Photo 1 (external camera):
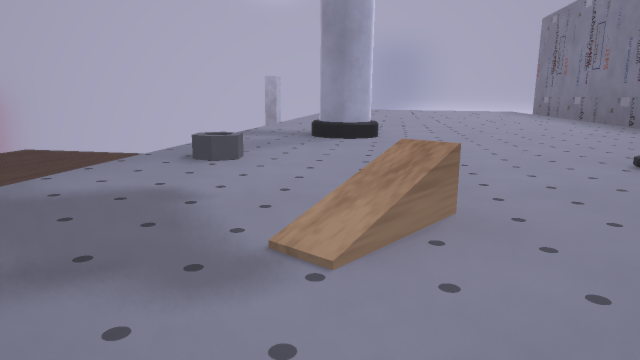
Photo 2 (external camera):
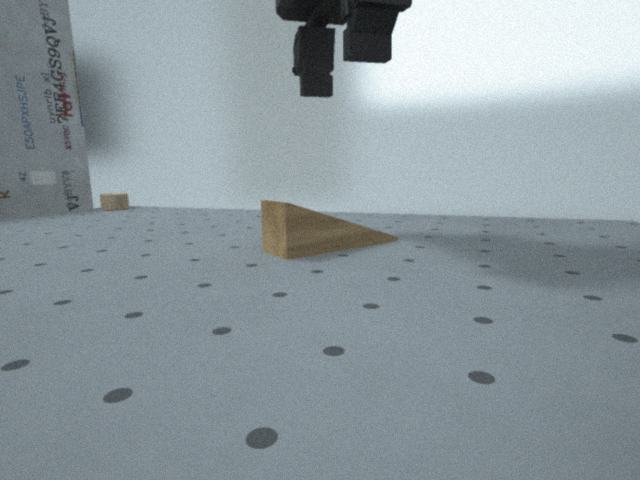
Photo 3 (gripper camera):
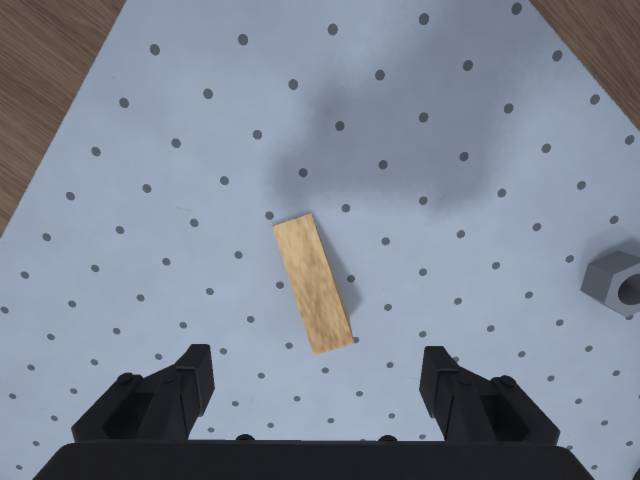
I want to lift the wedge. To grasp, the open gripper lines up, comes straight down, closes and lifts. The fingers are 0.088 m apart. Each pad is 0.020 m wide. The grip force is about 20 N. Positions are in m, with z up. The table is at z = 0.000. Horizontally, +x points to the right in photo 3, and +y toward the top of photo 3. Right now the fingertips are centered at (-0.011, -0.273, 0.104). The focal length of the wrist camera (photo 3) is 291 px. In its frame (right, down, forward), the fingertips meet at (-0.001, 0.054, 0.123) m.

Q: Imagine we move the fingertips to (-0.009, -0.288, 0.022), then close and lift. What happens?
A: It slips out of the fingers as they lift.
